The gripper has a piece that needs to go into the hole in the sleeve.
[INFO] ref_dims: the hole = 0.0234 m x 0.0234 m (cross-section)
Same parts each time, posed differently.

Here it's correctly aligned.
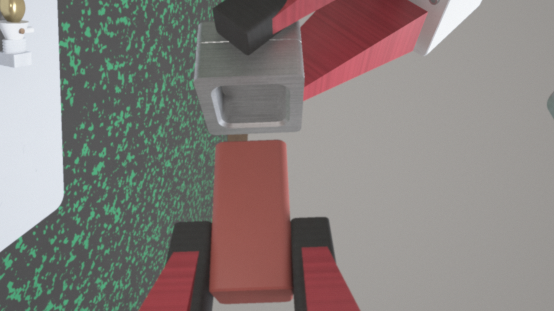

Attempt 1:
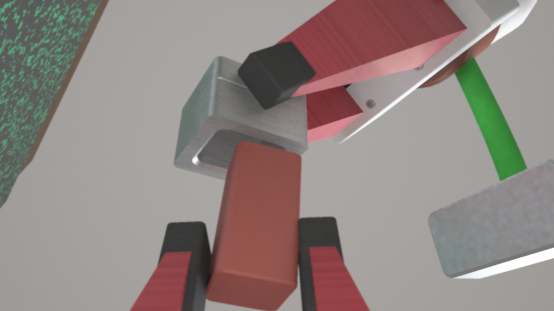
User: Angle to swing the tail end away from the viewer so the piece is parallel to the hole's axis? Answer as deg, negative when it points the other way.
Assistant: 8

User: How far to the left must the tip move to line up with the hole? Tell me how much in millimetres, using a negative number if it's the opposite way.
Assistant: 8

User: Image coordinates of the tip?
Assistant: (263, 165)

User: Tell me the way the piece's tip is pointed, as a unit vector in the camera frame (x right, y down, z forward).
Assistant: [0.07, -0.74, 0.66]
